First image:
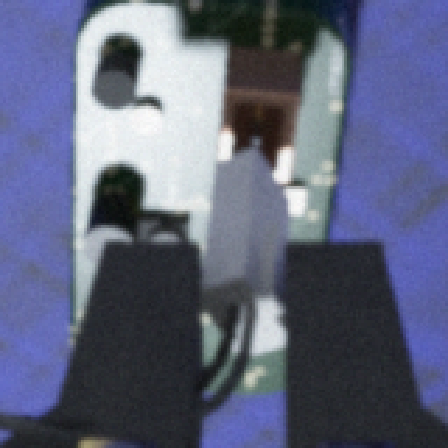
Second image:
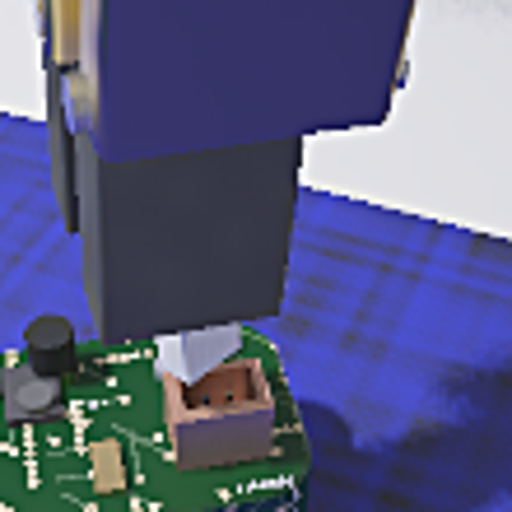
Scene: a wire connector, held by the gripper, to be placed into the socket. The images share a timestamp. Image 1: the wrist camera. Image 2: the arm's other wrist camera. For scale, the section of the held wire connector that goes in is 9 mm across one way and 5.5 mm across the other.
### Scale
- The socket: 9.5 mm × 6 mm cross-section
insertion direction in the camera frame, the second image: [0.05, 0.77, 0.64]
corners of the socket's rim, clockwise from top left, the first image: [234, 101], [286, 106], [279, 173], [228, 169]
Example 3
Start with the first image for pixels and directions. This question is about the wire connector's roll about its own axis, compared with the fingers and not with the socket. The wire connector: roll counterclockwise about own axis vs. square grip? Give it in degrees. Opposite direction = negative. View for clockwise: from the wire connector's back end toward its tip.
+27
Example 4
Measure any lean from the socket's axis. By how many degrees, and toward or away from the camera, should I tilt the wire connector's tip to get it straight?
4 degrees, away from the camera.
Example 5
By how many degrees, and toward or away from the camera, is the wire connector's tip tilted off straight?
4 degrees, toward the camera.
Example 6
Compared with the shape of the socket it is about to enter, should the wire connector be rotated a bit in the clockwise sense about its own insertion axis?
Yes
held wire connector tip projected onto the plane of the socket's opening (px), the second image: [202, 389]
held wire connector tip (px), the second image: [201, 356]
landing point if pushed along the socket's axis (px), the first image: [254, 151]
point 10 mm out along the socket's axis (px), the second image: [216, 329]
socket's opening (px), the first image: [256, 138]
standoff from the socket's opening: 6 mm
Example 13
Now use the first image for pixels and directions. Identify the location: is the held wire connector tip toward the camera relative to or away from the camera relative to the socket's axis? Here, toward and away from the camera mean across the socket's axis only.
away
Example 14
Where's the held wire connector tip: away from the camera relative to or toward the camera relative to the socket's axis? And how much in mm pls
away, 2 mm
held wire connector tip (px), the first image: [253, 181]
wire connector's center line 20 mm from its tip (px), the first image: [243, 305]
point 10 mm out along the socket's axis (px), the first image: [254, 189]
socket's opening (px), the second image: [217, 387]
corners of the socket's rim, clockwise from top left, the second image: [176, 376], [249, 365], [259, 398], [184, 410]
